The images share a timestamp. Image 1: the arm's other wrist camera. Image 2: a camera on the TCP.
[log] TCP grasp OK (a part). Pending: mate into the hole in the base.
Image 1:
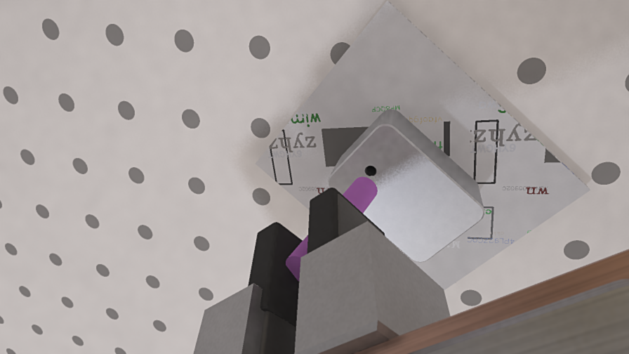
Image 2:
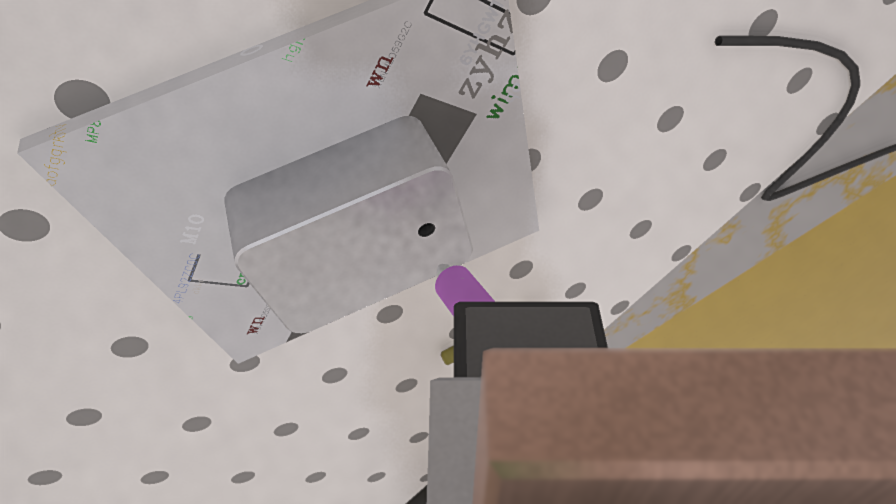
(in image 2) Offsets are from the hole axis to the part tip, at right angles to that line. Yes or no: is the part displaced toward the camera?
No

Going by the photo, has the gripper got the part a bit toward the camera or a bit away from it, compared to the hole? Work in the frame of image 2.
A bit away from the camera, 2.5 mm.

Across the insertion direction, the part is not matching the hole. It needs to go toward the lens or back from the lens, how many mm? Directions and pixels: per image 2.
Toward the lens, 2.5 mm.

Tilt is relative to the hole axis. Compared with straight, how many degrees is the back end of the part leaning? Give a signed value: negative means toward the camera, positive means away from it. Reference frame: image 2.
-13.9°

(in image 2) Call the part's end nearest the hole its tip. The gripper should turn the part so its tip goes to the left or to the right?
So the tip goes to the right.
